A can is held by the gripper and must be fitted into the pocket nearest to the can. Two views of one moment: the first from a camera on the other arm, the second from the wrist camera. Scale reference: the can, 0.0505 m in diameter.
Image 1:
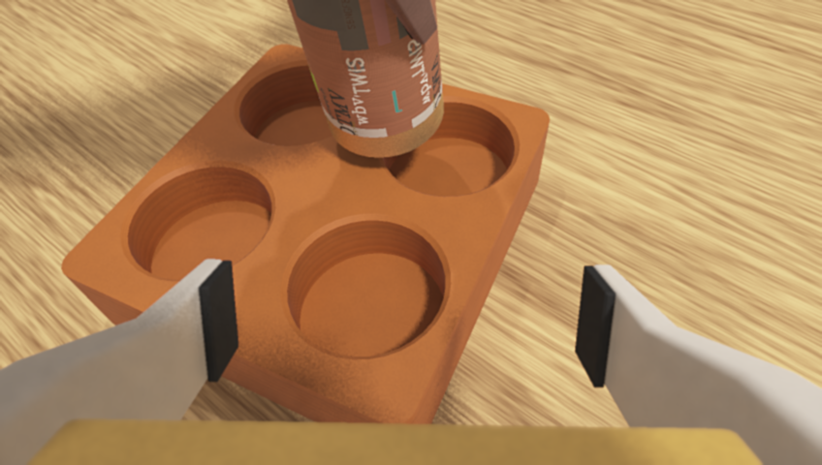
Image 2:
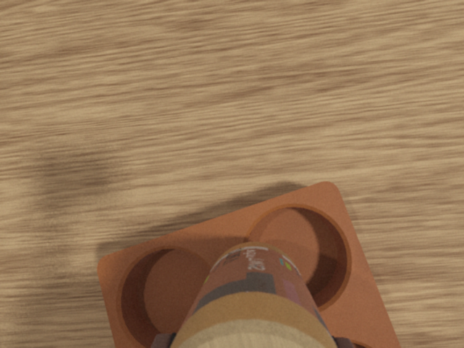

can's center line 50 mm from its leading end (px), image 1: [366, 19]
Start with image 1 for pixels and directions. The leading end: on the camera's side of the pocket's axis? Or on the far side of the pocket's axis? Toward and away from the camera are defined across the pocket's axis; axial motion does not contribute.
far side
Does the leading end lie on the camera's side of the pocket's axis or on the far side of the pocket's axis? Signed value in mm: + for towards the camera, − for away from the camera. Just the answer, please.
-7
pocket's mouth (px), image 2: [295, 258]
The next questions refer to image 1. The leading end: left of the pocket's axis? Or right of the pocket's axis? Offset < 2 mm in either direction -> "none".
left
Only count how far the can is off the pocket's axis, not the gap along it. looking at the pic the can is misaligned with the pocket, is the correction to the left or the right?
to the right
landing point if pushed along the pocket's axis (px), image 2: [255, 283]
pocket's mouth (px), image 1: [447, 142]
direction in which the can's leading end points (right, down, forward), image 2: [0.06, 0.04, 1.00]
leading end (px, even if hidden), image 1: [386, 114]
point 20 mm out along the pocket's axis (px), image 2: [299, 263]
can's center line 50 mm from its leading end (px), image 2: [254, 335]
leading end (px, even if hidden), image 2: [254, 288]
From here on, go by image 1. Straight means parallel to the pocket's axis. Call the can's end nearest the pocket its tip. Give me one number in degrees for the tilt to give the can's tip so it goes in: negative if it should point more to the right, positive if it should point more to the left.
+3°
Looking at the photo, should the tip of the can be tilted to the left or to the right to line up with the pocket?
To the left.
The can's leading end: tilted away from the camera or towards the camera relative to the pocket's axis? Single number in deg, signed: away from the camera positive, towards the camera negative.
5
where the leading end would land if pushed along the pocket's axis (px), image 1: [388, 135]
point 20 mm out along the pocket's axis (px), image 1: [447, 107]
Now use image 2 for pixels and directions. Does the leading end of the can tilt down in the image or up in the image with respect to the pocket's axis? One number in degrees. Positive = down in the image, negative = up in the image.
-6
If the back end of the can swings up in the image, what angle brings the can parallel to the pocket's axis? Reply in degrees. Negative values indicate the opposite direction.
6
